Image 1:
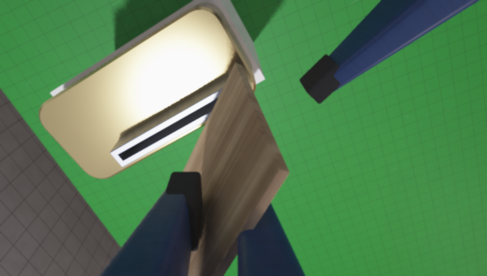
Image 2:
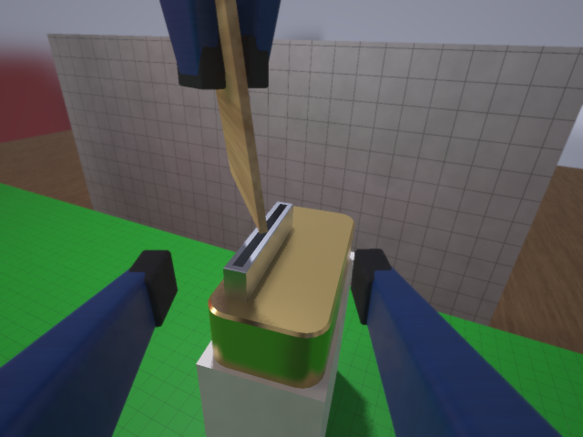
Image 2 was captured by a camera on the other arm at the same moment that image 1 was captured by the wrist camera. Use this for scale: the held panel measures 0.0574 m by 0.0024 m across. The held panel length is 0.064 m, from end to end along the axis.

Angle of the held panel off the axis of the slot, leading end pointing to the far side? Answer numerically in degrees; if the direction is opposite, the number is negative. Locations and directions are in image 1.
-1

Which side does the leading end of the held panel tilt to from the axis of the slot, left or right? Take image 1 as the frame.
left

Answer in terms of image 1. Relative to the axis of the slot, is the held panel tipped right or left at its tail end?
right

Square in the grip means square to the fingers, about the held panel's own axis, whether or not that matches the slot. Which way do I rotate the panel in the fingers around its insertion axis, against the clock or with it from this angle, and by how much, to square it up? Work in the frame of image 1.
Against the clock, 26°

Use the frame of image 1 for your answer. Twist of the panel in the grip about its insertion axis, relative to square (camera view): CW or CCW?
CW

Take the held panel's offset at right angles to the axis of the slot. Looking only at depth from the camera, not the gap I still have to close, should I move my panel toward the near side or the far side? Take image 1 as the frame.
Toward the far side.

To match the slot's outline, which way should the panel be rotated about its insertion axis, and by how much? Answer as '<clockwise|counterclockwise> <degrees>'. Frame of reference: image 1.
clockwise 34

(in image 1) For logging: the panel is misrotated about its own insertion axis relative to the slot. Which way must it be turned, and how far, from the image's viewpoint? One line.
clockwise 34 degrees
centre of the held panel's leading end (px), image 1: (204, 132)
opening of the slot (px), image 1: (172, 128)
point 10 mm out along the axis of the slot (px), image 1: (169, 137)
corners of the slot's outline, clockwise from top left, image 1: (117, 154), (227, 92), (232, 100), (123, 161)
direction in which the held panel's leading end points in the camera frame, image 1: [-0.14, -0.48, 0.86]
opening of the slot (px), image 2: (264, 229)
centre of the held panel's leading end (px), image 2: (245, 196)
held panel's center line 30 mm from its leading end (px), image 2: (231, 113)
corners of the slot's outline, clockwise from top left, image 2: (280, 203), (287, 204), (242, 267), (232, 265)
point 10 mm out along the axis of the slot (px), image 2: (264, 210)
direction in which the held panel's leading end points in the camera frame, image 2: [0.09, 0.87, 0.48]
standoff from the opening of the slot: 23.8 mm
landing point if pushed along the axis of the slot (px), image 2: (247, 250)
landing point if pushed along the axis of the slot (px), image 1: (208, 109)
